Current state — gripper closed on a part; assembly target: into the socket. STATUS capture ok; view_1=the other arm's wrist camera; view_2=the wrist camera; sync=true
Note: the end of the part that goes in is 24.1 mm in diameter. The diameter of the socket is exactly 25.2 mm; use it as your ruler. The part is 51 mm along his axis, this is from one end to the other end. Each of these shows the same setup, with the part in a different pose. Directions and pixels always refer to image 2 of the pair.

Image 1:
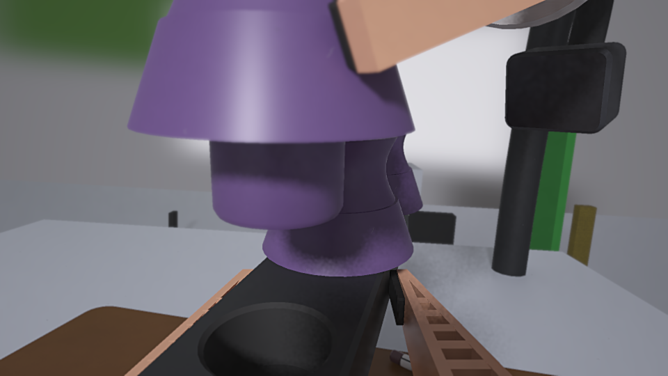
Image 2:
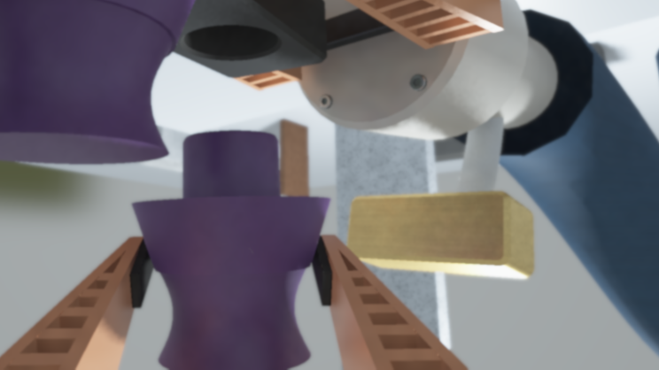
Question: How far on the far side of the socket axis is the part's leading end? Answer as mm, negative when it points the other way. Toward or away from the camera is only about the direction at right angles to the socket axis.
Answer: -3.2
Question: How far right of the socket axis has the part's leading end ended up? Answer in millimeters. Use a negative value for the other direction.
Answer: -0.2
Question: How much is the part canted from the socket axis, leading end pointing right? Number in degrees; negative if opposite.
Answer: -1
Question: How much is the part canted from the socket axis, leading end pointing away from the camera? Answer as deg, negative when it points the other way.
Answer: 0
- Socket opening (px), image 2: [231, 44]
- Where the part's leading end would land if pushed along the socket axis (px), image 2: [230, 40]
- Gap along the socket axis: 26.0 mm

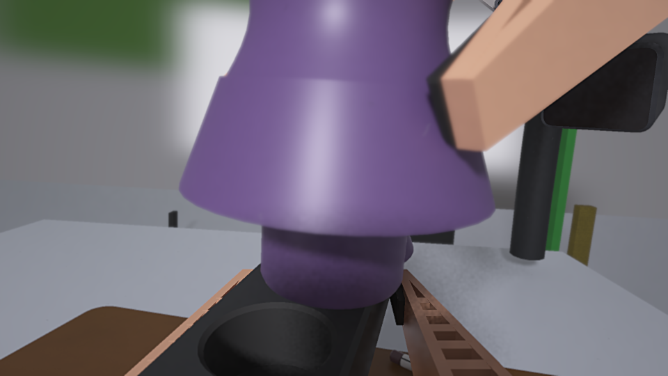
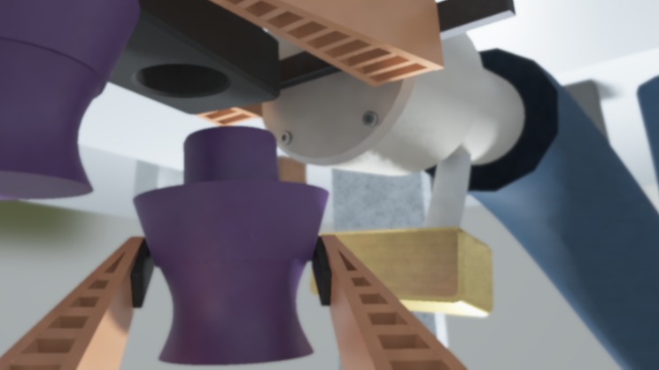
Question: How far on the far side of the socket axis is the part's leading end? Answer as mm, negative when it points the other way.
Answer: -5.1
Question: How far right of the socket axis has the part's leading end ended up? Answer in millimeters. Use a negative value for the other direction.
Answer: 13.0
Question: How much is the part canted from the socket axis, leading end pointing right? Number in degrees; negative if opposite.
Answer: -1
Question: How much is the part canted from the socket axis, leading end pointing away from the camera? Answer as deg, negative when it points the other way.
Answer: 3
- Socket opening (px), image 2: [181, 82]
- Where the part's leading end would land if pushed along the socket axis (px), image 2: [229, 76]
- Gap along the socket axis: 17.1 mm

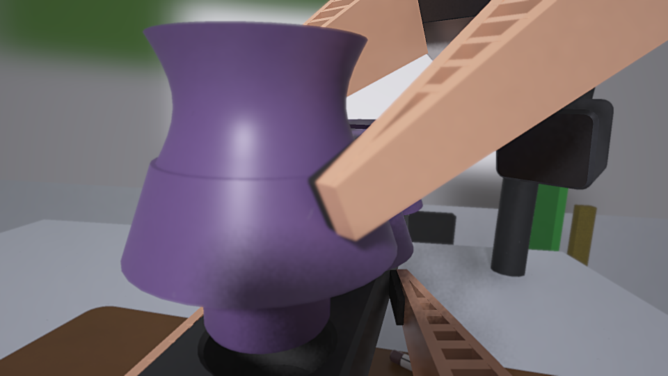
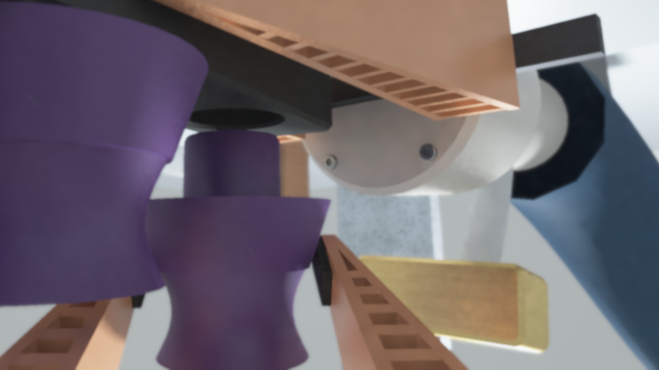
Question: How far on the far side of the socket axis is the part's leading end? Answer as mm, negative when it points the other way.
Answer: 0.0
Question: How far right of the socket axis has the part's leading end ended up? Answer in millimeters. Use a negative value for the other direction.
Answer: 0.0
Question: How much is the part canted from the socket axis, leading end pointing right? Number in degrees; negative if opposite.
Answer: 0
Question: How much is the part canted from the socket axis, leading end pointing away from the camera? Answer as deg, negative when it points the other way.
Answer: 0
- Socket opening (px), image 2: [231, 120]
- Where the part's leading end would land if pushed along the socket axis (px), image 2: [231, 120]
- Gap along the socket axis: 4.6 mm

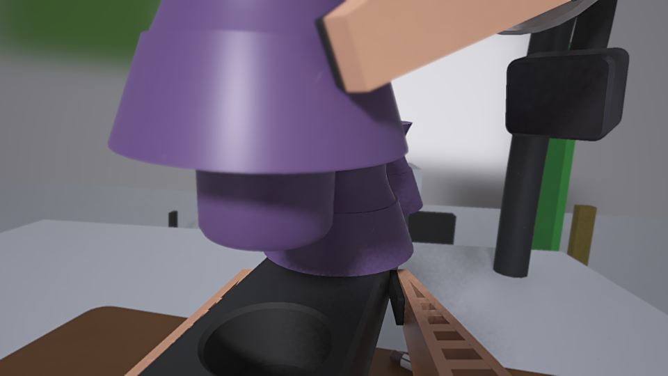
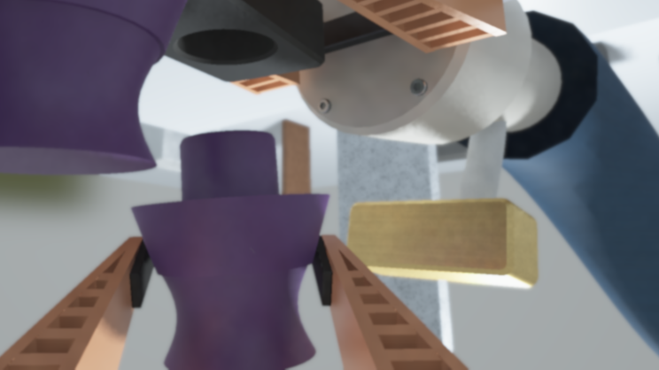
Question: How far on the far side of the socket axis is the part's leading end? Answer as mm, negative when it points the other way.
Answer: 0.0
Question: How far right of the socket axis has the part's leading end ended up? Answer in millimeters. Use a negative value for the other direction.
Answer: 0.4
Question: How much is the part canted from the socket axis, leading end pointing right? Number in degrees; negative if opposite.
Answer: -3
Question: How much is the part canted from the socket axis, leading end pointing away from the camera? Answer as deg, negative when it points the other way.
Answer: 0
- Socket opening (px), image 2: [225, 48]
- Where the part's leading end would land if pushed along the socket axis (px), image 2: [227, 48]
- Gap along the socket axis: 23.7 mm
